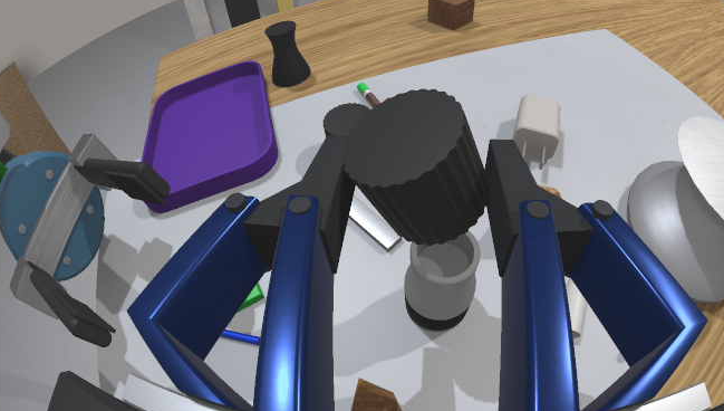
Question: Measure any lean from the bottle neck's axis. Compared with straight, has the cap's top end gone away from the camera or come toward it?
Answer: Toward
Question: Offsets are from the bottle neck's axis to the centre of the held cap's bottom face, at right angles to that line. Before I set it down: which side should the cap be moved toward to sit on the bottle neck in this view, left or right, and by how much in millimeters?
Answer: Right, 4.7 millimeters
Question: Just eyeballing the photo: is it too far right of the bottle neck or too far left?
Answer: It's too far left.
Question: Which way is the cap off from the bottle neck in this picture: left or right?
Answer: left
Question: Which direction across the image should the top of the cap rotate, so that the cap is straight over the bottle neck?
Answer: Right
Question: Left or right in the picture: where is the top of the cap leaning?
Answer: Left
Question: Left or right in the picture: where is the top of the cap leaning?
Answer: Left
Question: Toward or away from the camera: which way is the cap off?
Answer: Away from the camera
